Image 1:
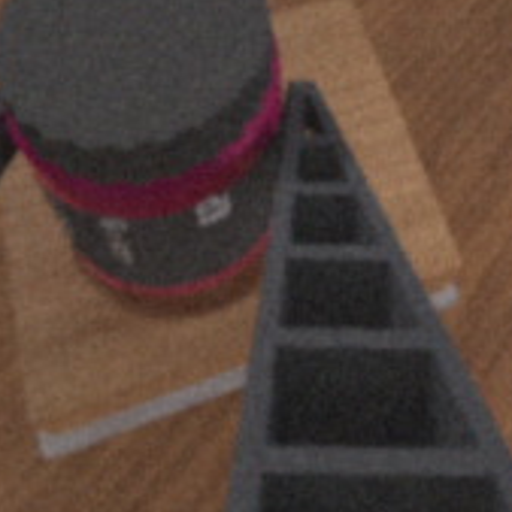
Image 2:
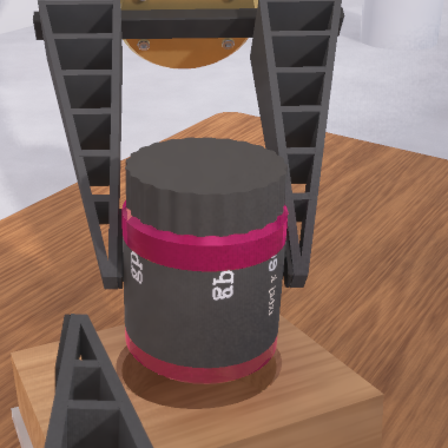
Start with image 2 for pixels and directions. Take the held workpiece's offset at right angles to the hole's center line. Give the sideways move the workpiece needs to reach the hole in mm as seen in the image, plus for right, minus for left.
-1.1 mm

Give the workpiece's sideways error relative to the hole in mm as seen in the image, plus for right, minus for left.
+1.1 mm

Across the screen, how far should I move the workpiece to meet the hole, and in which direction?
1.1 mm to the left

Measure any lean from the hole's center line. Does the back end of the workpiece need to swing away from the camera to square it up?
Yes

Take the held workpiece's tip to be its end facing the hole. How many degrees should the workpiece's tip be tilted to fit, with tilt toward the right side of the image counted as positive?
4.0°

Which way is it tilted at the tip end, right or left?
left

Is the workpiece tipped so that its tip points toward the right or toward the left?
Its tip points toward the left.
